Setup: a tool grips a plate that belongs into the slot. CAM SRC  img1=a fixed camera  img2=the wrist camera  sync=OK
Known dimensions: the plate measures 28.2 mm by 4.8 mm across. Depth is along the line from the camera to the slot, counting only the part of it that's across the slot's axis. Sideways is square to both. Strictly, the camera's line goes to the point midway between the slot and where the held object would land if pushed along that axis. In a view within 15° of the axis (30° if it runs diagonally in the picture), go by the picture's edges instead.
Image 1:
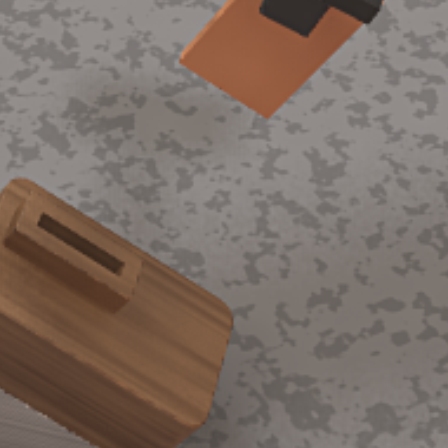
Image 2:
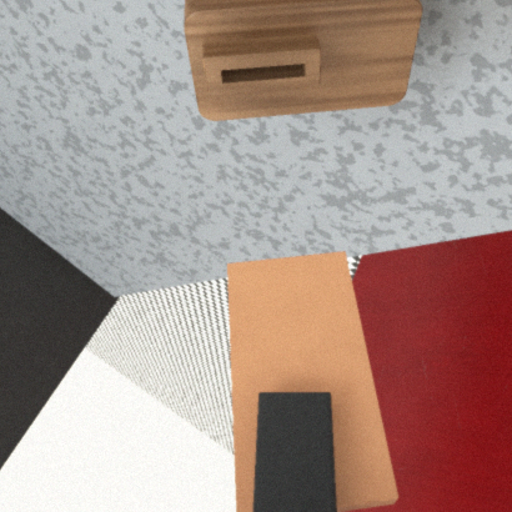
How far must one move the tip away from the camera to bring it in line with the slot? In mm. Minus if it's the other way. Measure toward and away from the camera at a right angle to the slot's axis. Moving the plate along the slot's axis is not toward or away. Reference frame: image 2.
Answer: 3.6
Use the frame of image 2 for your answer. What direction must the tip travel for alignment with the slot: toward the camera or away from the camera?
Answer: away
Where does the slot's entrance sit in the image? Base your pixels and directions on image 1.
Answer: (81, 244)
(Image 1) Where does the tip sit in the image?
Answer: (224, 85)
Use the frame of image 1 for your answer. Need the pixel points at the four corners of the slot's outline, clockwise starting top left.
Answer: (42, 211), (125, 263), (120, 277), (36, 225)
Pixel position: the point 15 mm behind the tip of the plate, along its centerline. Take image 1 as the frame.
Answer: (256, 52)
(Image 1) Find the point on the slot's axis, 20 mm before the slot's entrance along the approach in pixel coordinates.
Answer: (115, 209)
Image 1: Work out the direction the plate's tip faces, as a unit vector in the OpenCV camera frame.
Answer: [-0.46, 0.57, 0.68]
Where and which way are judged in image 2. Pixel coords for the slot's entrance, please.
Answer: (263, 73)
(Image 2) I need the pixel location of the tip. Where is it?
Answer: (286, 262)
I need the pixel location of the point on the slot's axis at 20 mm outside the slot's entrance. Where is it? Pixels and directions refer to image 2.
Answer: (269, 112)
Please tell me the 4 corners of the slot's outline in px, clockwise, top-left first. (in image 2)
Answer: (220, 70), (305, 63), (305, 76), (222, 83)
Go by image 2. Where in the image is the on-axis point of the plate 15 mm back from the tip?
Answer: (294, 321)
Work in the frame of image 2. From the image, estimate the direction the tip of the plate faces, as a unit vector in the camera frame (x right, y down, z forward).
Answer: [-0.12, -0.72, 0.69]
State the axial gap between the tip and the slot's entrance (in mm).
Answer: 76.9 mm
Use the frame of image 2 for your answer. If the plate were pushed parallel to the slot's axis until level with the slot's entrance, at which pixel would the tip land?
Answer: (260, 65)
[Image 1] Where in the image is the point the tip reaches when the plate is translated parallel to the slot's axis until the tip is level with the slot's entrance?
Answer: (81, 234)
